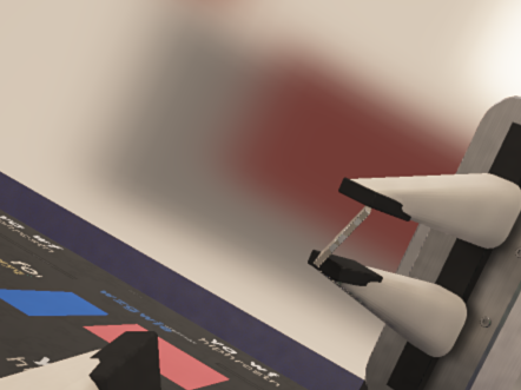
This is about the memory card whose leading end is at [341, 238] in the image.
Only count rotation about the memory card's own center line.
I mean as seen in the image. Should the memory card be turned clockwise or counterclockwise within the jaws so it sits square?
counterclockwise
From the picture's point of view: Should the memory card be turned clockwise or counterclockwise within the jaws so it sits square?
counterclockwise
